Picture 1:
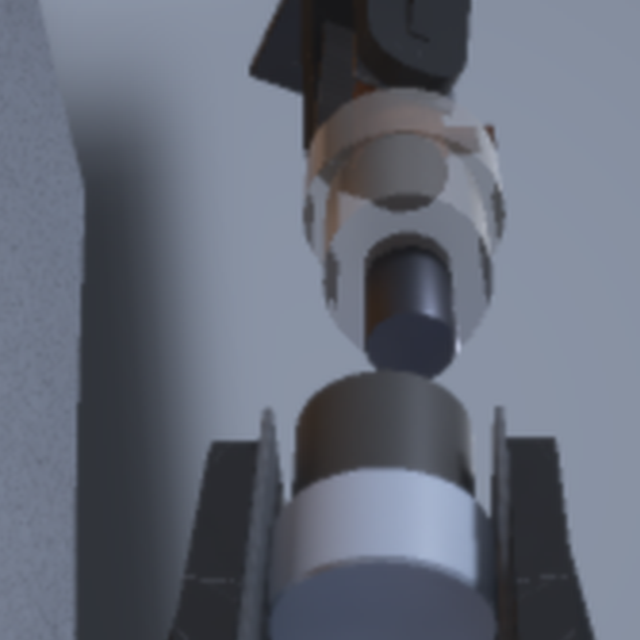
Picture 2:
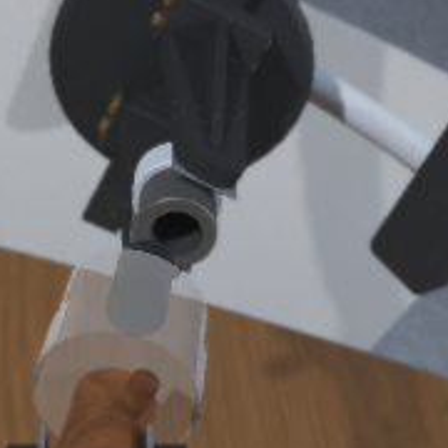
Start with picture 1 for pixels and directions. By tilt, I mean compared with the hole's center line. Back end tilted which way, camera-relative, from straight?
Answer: Away from the camera.
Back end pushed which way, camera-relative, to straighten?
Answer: Toward the camera.
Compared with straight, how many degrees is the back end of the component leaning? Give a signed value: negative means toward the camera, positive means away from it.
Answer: +4°
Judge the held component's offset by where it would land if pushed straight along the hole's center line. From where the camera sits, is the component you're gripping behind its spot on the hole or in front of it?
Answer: Behind
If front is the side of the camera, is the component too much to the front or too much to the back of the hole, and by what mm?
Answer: Too much to the back, 7.2 mm.
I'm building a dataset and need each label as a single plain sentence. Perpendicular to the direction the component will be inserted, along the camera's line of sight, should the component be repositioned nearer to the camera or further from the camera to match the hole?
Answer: It should be repositioned nearer to the camera.
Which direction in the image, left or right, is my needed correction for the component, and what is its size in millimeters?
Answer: Left, 3.0 mm
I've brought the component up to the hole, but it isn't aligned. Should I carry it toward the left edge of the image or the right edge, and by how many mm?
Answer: The left edge, 3.0 mm
